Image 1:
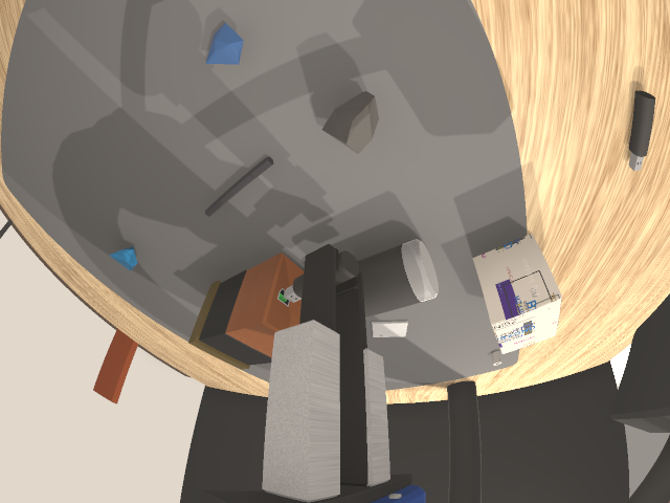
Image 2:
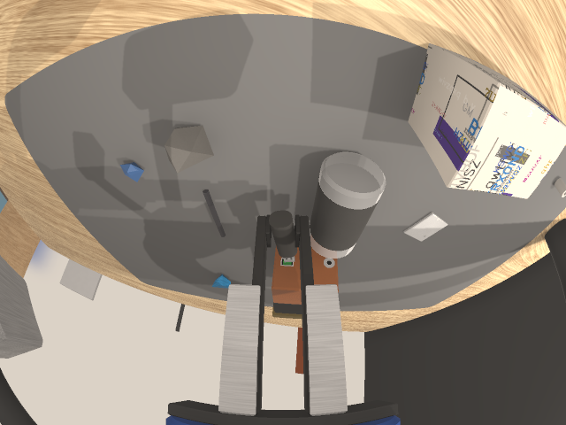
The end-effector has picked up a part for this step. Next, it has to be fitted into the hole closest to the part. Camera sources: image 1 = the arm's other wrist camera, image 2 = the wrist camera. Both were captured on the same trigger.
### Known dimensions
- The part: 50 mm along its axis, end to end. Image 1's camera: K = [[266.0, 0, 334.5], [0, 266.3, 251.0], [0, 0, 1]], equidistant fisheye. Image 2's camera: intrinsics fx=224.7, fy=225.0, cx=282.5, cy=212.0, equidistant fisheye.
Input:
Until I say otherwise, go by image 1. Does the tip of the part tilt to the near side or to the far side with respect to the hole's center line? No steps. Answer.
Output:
far side

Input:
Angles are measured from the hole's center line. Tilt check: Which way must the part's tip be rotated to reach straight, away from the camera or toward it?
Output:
The tip must be rotated 5° toward the camera.

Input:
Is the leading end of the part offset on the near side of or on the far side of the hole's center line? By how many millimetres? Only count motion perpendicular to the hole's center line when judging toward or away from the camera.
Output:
2.2 mm to the far side

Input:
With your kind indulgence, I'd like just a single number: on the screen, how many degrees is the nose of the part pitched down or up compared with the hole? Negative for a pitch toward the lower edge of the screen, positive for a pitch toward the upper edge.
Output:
-5°

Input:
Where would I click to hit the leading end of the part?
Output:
(289, 295)

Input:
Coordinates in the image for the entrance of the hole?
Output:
(284, 296)

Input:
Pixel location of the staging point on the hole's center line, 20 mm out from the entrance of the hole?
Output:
(308, 288)

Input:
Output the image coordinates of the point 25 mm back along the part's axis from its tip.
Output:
(316, 281)

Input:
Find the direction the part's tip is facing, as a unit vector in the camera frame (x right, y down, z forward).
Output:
[-0.72, 0.42, 0.54]

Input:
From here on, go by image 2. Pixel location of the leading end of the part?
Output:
(289, 257)

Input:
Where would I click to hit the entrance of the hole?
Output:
(287, 260)

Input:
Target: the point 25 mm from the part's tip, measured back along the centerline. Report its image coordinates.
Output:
(285, 241)

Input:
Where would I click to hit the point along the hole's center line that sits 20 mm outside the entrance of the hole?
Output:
(287, 248)

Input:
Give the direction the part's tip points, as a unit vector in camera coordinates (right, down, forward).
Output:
[0.13, 0.62, 0.77]

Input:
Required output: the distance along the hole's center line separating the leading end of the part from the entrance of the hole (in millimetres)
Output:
2.1

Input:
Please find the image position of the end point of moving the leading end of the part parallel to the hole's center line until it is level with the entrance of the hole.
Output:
(289, 259)

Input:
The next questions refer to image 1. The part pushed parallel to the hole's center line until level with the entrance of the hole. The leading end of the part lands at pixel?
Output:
(286, 296)
